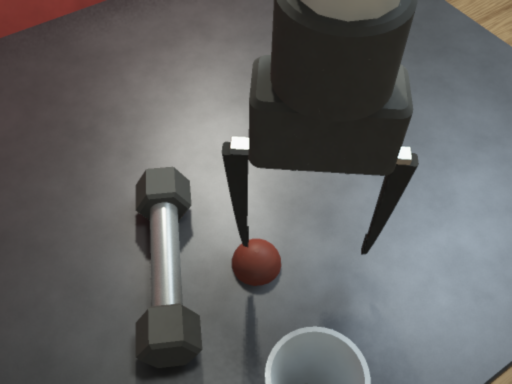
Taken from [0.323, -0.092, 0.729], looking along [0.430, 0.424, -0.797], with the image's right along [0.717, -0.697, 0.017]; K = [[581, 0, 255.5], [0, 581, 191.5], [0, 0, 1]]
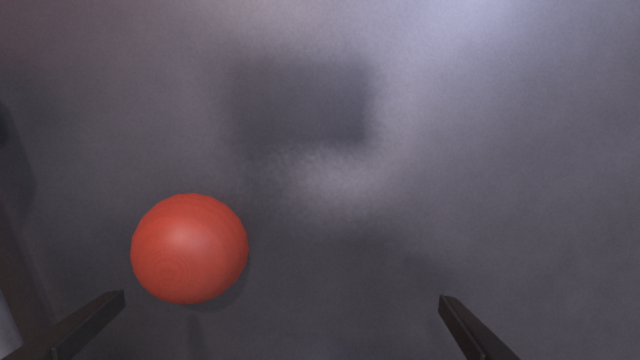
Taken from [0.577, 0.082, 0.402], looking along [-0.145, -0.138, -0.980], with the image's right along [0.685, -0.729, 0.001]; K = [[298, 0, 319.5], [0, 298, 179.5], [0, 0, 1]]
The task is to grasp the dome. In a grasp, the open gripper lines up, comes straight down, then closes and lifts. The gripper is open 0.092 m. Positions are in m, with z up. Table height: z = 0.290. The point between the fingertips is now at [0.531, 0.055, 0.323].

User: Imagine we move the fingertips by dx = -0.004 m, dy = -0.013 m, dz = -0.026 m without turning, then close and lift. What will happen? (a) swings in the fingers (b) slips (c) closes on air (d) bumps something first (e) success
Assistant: d
